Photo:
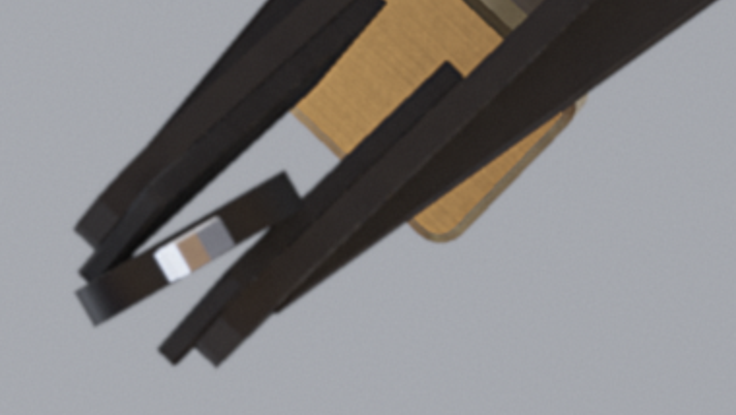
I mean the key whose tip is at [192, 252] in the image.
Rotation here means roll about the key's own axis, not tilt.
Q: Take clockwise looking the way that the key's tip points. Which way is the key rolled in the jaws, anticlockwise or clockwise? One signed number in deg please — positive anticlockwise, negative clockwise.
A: +16
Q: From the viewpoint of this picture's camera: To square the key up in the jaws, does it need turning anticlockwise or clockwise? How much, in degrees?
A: 16 deg anticlockwise
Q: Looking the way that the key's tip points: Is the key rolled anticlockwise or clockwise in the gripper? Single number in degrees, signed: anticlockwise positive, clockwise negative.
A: +16
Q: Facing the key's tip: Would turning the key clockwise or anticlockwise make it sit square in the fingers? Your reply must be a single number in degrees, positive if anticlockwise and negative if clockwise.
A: +16
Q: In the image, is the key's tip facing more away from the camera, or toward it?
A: Toward
